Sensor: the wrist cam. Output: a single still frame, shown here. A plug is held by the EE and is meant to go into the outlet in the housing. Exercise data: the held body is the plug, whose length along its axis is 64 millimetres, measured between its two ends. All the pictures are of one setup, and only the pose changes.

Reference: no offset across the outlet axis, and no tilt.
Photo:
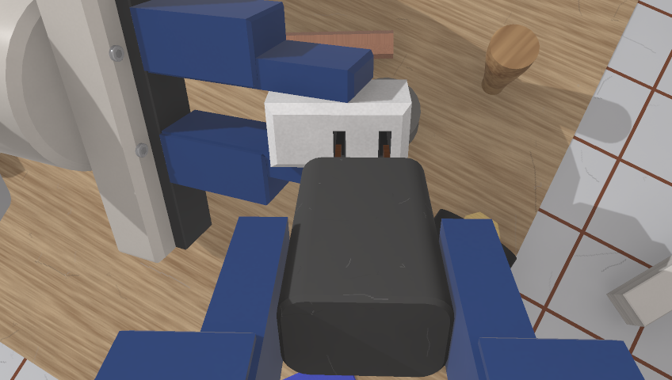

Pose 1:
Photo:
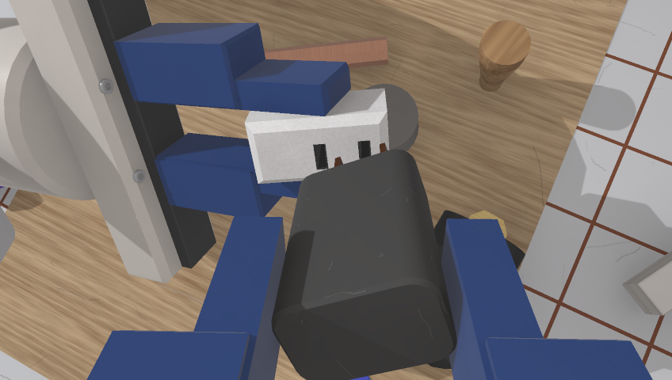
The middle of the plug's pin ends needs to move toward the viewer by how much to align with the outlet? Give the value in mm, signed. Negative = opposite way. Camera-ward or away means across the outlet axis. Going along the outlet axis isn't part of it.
-2
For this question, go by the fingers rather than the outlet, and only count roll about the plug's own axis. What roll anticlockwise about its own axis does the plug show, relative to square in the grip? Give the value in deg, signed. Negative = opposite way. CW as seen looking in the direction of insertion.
+20
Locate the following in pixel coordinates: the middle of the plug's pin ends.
[363, 159]
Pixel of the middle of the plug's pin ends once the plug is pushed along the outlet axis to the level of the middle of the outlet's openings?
[363, 148]

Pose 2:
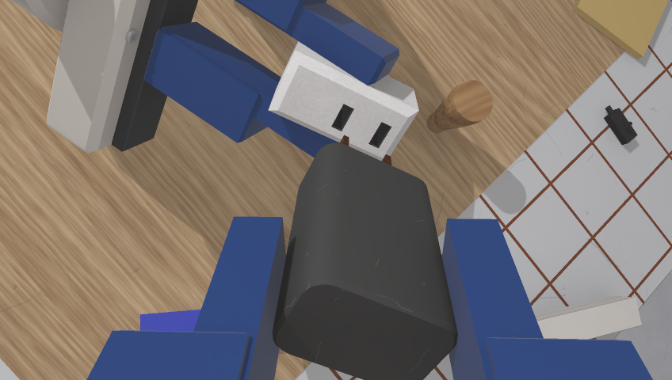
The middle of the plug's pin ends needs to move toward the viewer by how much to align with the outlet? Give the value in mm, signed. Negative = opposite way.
0
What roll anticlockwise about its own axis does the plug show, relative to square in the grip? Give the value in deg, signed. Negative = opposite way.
-27
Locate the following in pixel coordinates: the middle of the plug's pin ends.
[362, 154]
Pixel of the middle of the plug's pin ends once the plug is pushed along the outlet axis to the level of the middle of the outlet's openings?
[361, 126]

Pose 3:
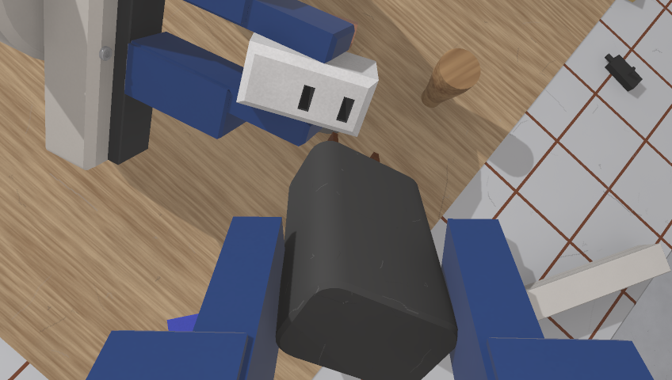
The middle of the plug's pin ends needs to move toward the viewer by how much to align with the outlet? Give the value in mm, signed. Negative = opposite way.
+2
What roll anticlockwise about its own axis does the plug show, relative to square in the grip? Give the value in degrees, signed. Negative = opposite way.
-30
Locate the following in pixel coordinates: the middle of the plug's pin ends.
[350, 151]
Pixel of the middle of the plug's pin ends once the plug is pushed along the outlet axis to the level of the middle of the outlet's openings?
[349, 111]

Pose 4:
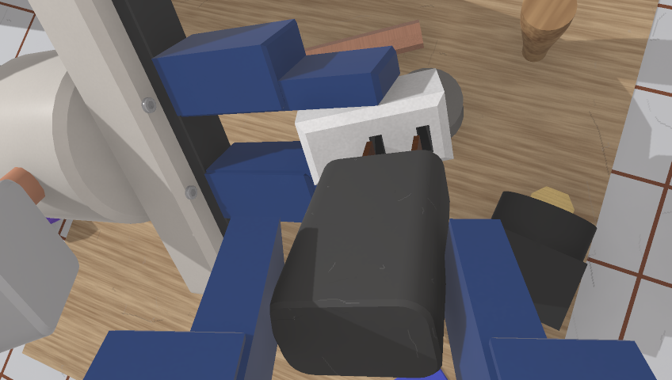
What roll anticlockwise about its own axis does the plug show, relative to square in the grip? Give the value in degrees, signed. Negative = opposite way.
+14
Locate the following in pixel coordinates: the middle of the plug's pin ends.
[395, 147]
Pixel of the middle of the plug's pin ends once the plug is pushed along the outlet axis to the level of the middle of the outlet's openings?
[394, 145]

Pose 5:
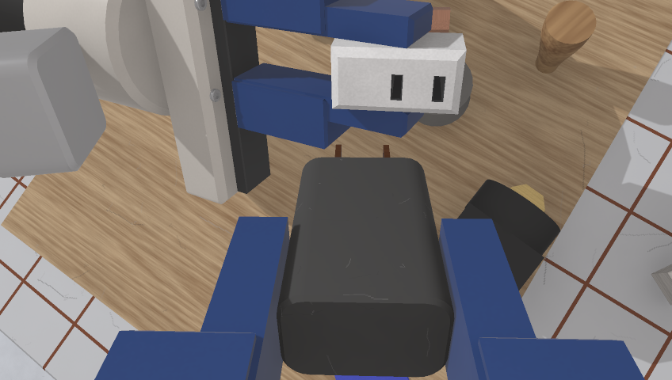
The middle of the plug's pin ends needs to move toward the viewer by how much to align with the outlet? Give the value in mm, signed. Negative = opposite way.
+9
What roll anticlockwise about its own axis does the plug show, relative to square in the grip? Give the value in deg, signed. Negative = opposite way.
0
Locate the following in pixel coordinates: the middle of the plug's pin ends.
[362, 154]
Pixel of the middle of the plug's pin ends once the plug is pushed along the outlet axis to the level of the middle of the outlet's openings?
[370, 111]

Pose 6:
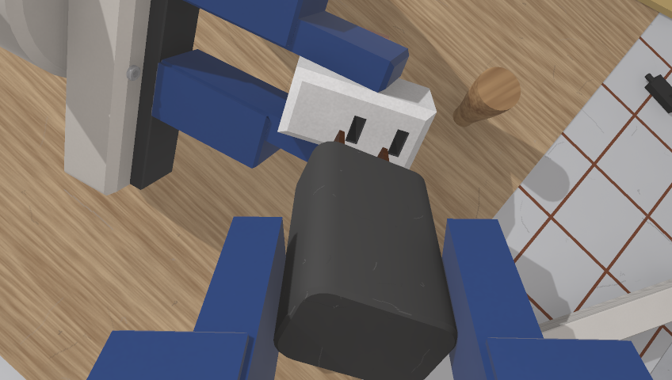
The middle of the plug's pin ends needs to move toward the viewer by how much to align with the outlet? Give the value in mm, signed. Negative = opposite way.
0
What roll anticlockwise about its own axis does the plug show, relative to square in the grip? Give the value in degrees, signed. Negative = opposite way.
-25
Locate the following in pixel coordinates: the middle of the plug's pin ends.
[358, 147]
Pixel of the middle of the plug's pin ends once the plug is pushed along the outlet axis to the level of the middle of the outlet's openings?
[358, 136]
